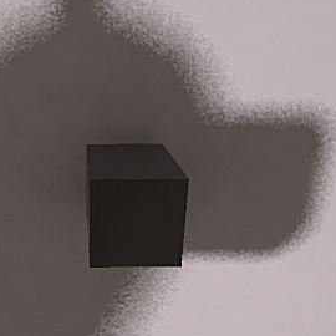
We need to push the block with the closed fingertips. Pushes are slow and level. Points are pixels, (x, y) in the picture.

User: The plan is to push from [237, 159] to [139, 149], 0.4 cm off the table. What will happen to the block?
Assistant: It slides, and turns counterclockwise by about 45° (seen from above).
